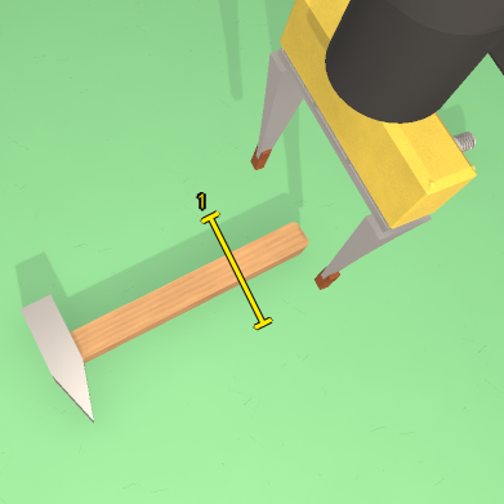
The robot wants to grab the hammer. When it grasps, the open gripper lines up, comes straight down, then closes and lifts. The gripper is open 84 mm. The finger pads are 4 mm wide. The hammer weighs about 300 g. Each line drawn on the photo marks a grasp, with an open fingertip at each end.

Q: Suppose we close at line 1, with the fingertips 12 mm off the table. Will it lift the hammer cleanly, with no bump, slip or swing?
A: No.
